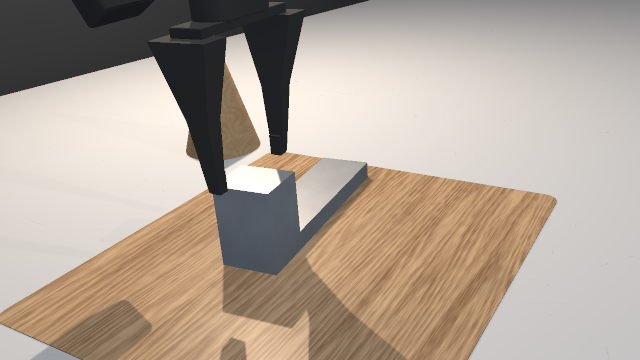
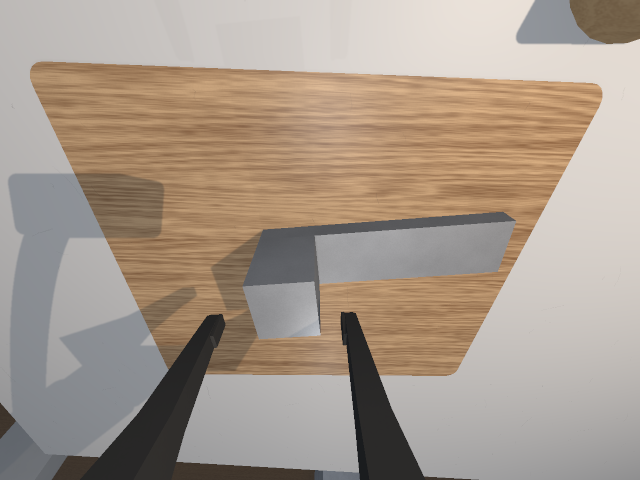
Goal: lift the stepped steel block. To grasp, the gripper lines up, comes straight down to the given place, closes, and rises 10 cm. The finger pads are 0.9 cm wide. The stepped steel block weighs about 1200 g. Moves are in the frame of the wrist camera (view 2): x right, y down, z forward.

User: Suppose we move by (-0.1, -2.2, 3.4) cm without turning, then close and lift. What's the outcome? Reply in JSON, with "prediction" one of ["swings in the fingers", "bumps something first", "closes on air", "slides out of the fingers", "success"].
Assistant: {"prediction": "success"}

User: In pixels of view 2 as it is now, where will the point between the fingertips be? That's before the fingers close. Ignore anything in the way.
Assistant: (288, 268)

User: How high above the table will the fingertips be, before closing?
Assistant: 2.2 cm

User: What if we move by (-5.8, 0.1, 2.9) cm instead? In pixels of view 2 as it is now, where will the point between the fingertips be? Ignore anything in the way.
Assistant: (199, 305)

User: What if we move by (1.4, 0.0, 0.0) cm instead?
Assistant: (308, 317)

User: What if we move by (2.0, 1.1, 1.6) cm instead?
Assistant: (321, 329)

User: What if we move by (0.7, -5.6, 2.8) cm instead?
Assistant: (300, 216)
